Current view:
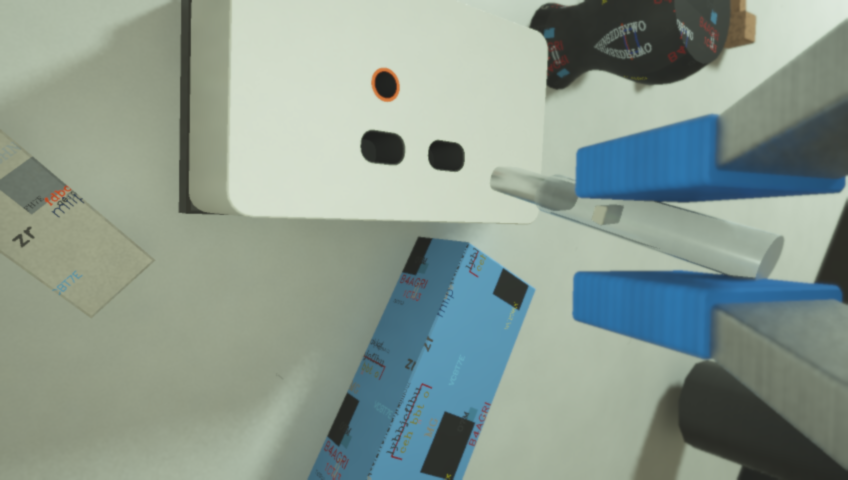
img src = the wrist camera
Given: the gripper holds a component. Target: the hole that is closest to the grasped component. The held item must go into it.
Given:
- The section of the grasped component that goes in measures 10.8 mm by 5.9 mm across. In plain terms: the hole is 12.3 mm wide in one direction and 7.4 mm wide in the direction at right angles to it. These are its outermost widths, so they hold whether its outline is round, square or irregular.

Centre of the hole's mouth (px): (446, 156)
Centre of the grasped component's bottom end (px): (504, 178)
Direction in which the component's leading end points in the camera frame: [-0.67, -0.33, 0.67]
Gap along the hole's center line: 21.7 mm
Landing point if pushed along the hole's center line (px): (446, 180)
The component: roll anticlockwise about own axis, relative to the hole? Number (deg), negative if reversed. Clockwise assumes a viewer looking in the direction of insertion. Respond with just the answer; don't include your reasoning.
3
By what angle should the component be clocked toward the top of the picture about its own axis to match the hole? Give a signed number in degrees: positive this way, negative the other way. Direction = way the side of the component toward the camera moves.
3
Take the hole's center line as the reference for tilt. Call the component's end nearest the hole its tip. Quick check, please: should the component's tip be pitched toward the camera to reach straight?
No
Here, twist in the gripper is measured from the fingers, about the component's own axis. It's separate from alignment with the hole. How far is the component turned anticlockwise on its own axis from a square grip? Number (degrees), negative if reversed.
5
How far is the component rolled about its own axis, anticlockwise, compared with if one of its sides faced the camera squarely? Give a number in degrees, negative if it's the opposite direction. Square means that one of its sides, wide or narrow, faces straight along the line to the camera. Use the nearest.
10
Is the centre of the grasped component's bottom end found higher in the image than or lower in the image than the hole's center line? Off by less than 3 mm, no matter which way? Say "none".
Lower
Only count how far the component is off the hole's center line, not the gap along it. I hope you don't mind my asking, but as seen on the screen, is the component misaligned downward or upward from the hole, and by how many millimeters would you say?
Downward, 6.7 mm
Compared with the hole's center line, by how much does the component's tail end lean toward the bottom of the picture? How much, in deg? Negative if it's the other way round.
16
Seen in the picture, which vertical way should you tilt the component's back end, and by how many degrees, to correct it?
Up, 16°
